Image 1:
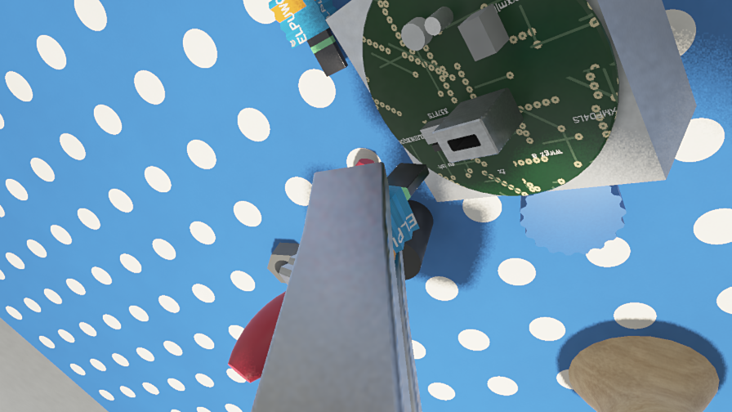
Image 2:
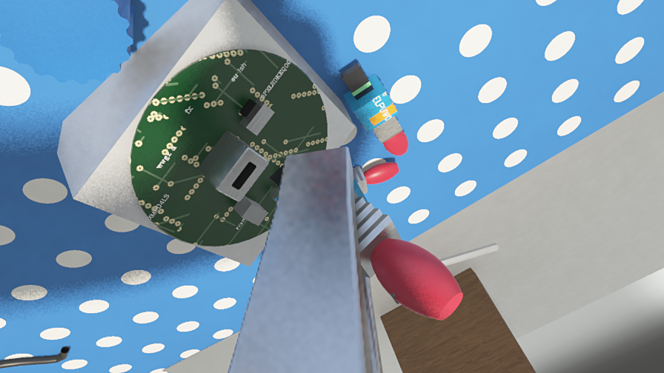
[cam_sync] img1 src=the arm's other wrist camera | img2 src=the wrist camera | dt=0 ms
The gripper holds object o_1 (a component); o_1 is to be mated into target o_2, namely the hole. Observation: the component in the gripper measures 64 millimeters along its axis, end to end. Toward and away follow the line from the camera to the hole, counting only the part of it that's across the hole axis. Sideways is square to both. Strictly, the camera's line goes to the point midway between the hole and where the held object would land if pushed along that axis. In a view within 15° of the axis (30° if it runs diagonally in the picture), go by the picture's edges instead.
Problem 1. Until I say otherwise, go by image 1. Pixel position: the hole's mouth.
(463, 143)

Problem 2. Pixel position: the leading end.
(414, 167)

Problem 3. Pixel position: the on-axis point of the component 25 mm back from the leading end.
(359, 232)

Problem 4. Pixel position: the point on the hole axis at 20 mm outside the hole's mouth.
(423, 190)

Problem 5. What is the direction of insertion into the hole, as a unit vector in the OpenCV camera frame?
[0.60, -0.63, 0.50]

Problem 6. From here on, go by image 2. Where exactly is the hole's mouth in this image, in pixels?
(244, 175)

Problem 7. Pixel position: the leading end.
(281, 170)

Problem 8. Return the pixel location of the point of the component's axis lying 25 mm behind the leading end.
(330, 209)

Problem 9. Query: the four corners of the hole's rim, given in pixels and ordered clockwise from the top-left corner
(249, 161), (257, 166), (239, 190), (230, 185)

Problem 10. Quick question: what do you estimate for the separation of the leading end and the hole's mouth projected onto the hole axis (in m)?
0.0111 m

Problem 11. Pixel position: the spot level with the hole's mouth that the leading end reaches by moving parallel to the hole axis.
(263, 156)

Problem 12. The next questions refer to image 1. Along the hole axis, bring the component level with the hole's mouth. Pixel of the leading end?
(436, 144)

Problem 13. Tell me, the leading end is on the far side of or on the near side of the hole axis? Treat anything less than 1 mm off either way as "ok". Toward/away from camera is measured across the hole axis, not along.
Far side

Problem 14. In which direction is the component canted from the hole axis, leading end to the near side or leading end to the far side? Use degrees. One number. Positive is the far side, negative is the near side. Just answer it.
-1

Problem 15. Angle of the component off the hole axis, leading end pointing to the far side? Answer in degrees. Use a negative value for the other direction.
-1

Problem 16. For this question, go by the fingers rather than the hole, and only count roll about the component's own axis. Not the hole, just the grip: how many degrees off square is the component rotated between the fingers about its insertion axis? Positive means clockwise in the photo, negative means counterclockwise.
-13°

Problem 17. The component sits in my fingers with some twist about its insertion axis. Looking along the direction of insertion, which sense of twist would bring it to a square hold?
Clockwise

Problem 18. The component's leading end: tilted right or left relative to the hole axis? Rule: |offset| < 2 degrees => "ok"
ok

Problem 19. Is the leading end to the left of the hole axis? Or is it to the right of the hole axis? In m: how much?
Left, 0.0053 m

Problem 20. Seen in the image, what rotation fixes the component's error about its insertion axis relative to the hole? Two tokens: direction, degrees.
anticlockwise 14

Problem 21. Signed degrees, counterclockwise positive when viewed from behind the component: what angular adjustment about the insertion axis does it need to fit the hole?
+14

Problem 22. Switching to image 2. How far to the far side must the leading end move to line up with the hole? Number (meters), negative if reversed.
-0.0007

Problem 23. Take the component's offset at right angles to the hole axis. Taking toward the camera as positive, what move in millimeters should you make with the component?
0.7 mm
